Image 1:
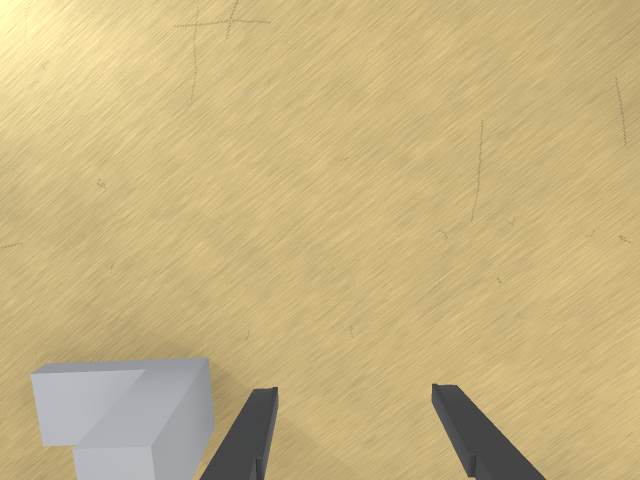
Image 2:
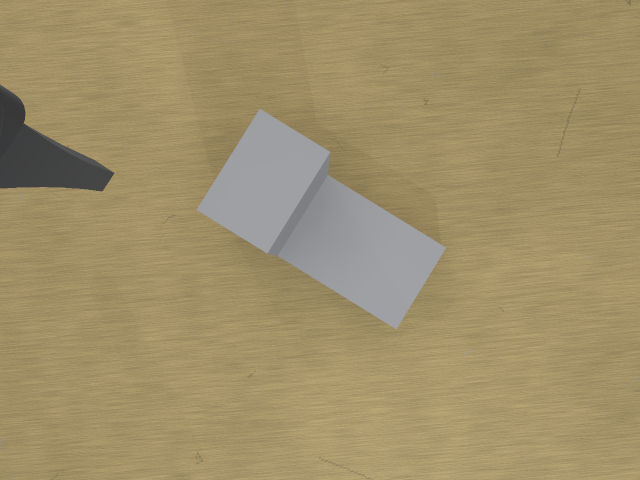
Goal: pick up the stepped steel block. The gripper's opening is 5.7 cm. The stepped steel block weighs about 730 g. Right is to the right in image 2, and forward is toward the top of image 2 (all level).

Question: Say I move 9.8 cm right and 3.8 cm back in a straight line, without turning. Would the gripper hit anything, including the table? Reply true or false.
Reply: true
